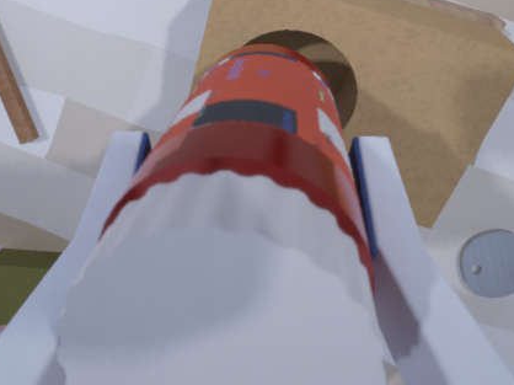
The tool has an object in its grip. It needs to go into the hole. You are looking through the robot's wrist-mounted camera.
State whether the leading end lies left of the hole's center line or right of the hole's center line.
left
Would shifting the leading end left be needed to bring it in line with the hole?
no
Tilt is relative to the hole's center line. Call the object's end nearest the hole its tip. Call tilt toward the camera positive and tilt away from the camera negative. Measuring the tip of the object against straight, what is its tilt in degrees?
-7°
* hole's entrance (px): (288, 94)
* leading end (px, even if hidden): (264, 111)
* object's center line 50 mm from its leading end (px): (246, 203)
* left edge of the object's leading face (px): (202, 103)
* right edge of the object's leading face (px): (327, 118)
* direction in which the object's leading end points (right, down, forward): [0.11, -0.30, 0.95]
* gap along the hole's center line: 10.4 mm
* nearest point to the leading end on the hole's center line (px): (287, 110)
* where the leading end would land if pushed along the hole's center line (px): (266, 95)
